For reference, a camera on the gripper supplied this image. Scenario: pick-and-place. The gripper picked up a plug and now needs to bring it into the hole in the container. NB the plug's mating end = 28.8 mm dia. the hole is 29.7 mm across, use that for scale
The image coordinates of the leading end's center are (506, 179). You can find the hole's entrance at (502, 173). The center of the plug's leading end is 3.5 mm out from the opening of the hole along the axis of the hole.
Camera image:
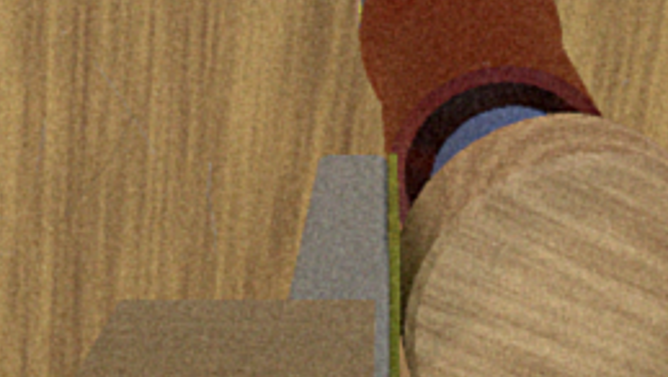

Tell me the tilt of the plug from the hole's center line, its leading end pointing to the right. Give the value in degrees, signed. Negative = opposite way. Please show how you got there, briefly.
Leading end at (506, 179)
30 mm back along its center line: (579, 318)
If it were straight, that would be at (553, 328)
The difference has a component of 27.6 px to the right
At about 8.82 px/mm, that's 27.6 / 8.82 = 3.1 mm
Its back end leans asin(3.1 / 30) = 6° that way, so its leading end points to the left
Final answer: -6
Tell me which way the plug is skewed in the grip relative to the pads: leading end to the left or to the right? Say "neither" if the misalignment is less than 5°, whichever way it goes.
left
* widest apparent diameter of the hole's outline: 197 px
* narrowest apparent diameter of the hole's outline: 176 px
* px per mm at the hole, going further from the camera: 6.0
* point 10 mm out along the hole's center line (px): (514, 212)
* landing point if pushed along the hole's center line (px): (502, 166)
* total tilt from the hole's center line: 6°
